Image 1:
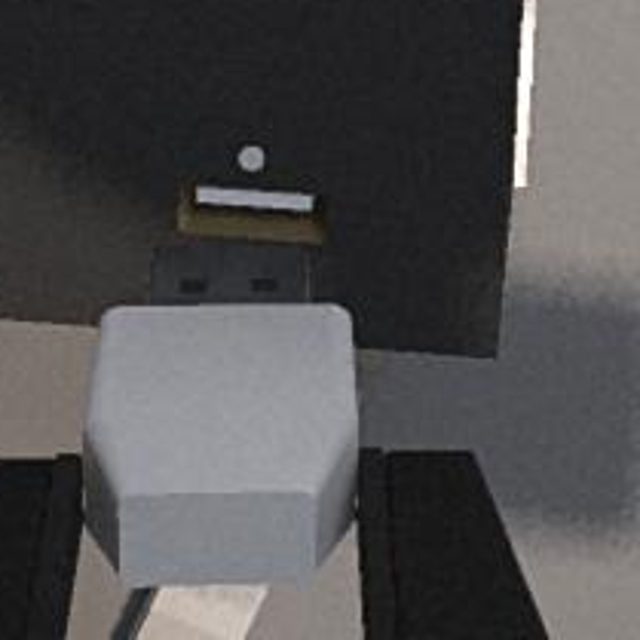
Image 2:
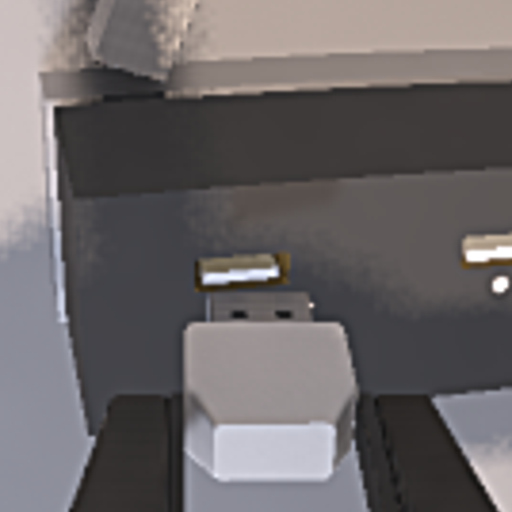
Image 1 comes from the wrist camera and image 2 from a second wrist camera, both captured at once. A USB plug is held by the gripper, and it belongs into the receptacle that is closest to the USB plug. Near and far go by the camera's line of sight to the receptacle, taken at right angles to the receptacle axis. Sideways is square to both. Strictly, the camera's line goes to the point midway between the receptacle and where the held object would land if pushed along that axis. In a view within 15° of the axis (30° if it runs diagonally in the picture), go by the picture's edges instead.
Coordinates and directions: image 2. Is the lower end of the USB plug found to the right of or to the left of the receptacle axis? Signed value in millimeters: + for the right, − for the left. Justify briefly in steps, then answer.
Leading end at (258, 307), receptacle at (242, 272)
Gap along the axis ≈ 8.9 mm
Pushed straight in, it lands at (242, 272)
Its miss has a component of 0.1 px to the left
Scale that way ≈ 7.87 px/mm
Offset = 0.1 / 7.87 = 0.0 mm
So: 0.0
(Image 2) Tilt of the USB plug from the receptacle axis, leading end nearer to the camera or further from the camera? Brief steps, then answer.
Leading end at (258, 307)
30 mm back along its center line: (273, 451)
If it were straight, that would be at (324, 453)
The difference has a component of 19.5 px nearer to the camera
At about 7.56 px/mm, that's 19.5 / 7.56 = 2.6 mm
Its back end leans asin(2.6 / 30) = 5° that way, so its leading end points further from the camera
So: further
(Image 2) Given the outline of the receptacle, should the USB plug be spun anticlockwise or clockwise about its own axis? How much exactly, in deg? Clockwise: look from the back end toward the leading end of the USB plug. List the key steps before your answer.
Across its leading end, its midline runs from (208, 307) to (307, 307)
Matched to the receptacle, that would run from (208, 307) to (307, 306)
So it's rolled about 1° clockwise
So: 1° anticlockwise
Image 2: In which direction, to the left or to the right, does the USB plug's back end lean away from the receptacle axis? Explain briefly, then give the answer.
Leading end at (258, 307)
30 mm back along its center line: (273, 451)
If it were straight, that would be at (324, 453)
The difference has a component of 45.2 px to the left
At about 9.92 px/mm, that's 45.2 / 9.92 = 4.6 mm
Its back end leans asin(4.6 / 30) = 9° that way, so its leading end points to the right
So: left
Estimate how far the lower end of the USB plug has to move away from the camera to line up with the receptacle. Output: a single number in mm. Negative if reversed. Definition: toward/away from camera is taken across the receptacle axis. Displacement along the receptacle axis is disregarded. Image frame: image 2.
0.0
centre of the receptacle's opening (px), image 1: (252, 213)
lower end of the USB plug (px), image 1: (230, 269)
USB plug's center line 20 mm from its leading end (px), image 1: (222, 434)
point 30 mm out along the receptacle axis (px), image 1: (167, 437)
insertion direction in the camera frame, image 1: [0.09, -0.31, 0.95]
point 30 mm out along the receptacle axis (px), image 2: (302, 404)
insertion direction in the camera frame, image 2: [-0.17, -0.53, 0.83]
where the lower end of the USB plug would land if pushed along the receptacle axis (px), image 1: (252, 213)
